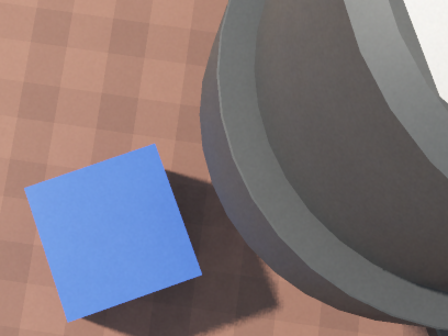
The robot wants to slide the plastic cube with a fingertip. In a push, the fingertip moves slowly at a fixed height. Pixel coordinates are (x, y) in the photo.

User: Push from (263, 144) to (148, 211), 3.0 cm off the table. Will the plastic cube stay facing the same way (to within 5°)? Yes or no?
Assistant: Yes
